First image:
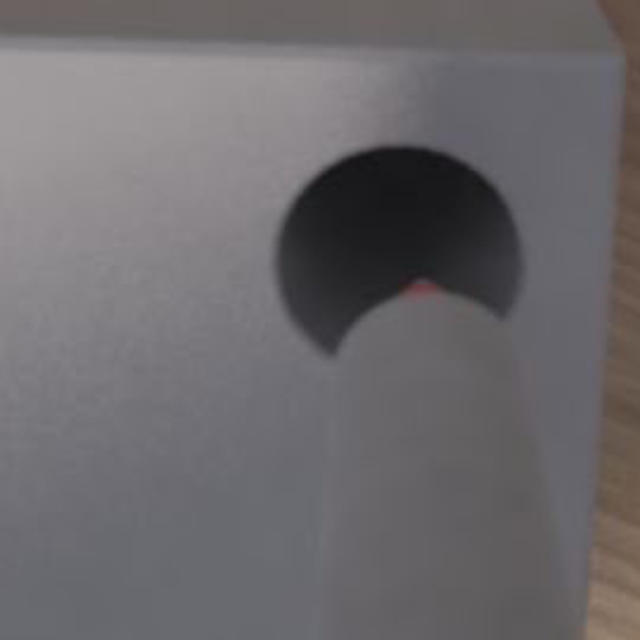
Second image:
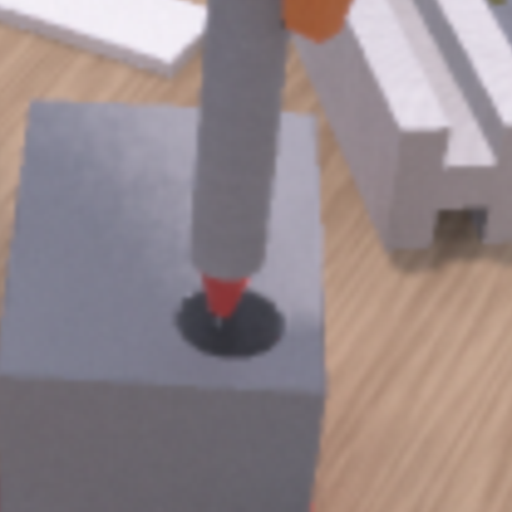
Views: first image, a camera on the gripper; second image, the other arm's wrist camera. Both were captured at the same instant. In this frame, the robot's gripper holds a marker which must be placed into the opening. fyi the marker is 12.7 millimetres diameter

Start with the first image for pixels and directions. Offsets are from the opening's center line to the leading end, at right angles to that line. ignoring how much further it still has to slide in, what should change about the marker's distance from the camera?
make it closer
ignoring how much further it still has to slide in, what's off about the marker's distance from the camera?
it's too far
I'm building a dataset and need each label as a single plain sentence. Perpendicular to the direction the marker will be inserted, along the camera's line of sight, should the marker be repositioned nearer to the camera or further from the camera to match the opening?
It should be repositioned nearer to the camera.
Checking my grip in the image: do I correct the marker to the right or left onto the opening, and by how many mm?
Left, 1.7 mm
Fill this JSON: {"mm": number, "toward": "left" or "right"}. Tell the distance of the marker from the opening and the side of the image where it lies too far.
{"mm": 1.7, "toward": "right"}
